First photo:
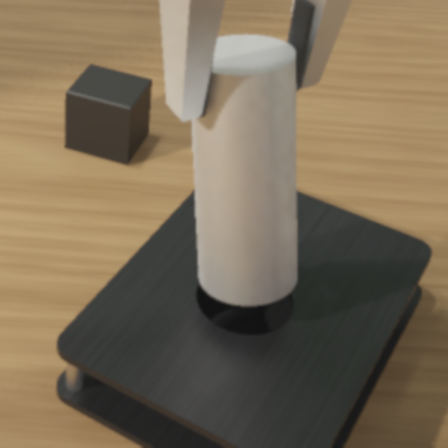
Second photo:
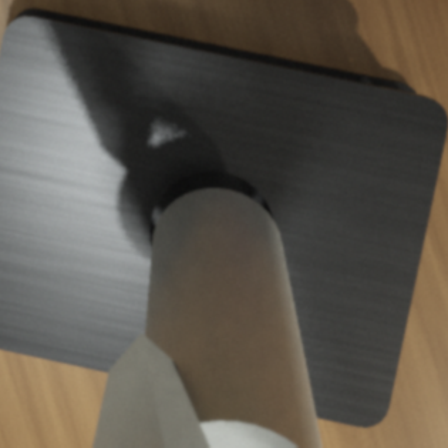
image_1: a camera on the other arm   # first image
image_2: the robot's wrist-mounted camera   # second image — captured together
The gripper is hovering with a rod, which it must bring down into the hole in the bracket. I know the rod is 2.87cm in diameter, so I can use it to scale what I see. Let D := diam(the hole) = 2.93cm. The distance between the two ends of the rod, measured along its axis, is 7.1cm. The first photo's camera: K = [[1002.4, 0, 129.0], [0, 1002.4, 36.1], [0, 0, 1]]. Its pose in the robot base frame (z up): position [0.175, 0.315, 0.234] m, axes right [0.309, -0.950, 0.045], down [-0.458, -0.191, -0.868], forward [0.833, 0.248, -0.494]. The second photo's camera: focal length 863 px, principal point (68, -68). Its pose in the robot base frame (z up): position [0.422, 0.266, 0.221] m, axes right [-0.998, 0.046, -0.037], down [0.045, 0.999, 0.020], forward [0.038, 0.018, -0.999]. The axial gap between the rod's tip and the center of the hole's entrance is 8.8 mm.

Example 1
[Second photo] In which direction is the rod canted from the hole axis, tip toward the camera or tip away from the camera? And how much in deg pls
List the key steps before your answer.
Tip at (216, 248)
50 mm back along its center line: (225, 407)
If it were straight, that would be at (257, 364)
The difference has a component of 33.9 px away from the camera
At about 6.01 px/mm, that's 33.9 / 6.01 = 5.6 mm
Its rear end leans asin(5.6 / 50) = 6° that way, so its tip points toward the camera
Final answer: 6° toward

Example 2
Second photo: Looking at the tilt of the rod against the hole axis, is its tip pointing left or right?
Right
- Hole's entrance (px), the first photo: (244, 298)
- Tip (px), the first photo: (247, 275)
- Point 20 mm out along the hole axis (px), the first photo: (251, 247)
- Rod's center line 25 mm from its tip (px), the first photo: (245, 201)
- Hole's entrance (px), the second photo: (212, 233)
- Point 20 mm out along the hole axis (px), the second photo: (224, 268)
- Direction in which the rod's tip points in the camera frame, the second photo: [0.14, -0.17, 0.98]
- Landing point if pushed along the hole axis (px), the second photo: (211, 233)
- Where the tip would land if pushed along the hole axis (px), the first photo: (244, 297)

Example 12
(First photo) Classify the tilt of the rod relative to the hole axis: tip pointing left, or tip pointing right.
Right
